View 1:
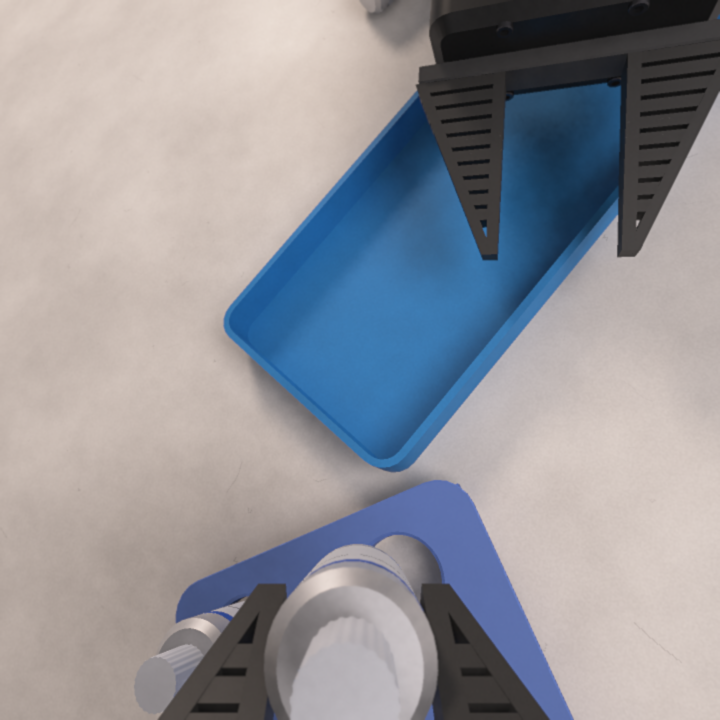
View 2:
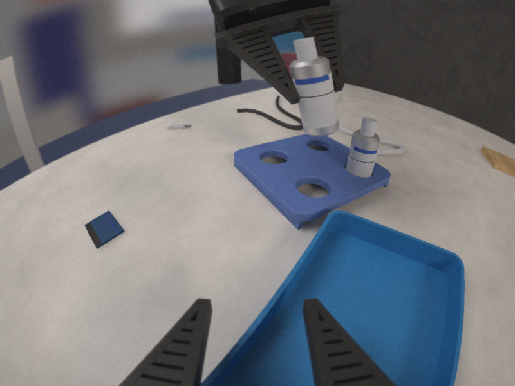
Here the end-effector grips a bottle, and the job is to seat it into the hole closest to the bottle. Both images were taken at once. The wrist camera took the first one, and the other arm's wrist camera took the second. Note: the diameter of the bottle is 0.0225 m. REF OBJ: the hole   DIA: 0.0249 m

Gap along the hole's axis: 42 mm
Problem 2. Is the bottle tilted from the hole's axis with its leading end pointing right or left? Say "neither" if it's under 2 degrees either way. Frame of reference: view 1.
Left
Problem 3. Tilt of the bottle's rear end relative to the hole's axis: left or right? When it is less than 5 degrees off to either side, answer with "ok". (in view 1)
Right
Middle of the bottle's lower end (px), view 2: (321, 130)
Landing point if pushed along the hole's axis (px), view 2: (314, 186)
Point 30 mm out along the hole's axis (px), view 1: (373, 594)
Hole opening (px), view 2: (313, 185)
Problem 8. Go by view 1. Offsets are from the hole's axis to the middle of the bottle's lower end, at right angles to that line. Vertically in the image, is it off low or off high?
High
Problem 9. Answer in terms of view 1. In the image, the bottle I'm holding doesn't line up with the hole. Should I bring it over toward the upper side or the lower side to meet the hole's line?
lower
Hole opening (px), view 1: (399, 579)
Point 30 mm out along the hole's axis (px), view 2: (319, 147)
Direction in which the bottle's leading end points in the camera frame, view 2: [0.27, 0.77, 0.57]
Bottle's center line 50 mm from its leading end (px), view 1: (348, 680)
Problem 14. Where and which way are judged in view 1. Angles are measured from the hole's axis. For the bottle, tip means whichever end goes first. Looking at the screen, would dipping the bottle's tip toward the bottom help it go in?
Yes
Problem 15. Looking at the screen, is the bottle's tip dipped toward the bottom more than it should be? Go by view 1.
No
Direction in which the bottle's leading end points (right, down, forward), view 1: [0.03, 0.30, 0.95]
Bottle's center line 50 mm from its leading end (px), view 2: (306, 50)
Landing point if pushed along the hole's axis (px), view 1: (398, 577)
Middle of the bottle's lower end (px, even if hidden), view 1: (358, 599)
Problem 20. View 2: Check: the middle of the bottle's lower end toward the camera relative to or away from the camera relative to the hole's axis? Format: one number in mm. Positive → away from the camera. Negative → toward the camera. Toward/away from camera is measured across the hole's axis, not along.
0
